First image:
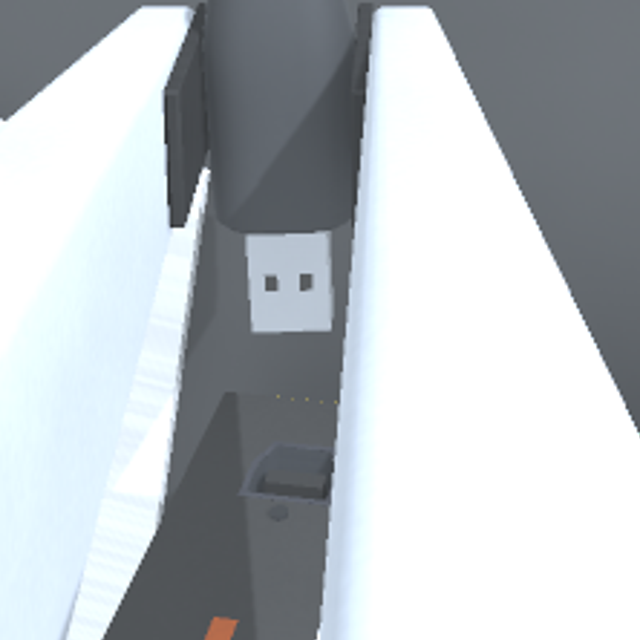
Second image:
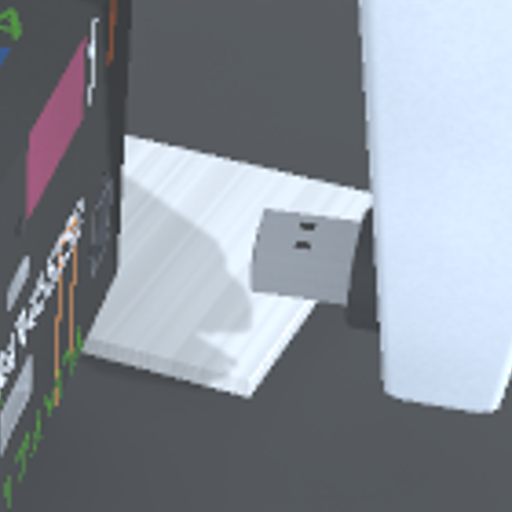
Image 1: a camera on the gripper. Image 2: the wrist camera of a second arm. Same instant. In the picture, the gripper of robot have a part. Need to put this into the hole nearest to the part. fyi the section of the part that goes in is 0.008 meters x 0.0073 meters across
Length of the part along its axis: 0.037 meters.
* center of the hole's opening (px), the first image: [295, 472]
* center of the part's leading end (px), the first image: [294, 313]
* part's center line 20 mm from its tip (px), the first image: [284, 135]
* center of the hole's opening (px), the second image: [100, 229]
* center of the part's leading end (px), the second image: [256, 253]
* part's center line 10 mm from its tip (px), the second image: [339, 264]
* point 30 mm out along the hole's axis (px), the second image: [343, 266]
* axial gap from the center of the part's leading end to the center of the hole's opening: 19.4 mm
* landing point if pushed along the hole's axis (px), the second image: [99, 229]
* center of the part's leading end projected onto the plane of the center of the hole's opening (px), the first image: [299, 475]
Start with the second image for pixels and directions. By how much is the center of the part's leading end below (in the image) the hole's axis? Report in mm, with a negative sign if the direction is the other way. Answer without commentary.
0.0
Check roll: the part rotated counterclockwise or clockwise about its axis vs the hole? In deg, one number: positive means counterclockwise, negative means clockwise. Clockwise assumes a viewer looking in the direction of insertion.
10
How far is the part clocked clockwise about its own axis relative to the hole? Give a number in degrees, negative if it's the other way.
-10
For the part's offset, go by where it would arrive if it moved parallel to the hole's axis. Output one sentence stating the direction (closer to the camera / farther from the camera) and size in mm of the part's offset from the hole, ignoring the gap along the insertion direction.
The part is 0.7 mm closer to the camera.
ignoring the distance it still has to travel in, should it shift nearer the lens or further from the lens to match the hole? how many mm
further from the lens, 0.7 mm
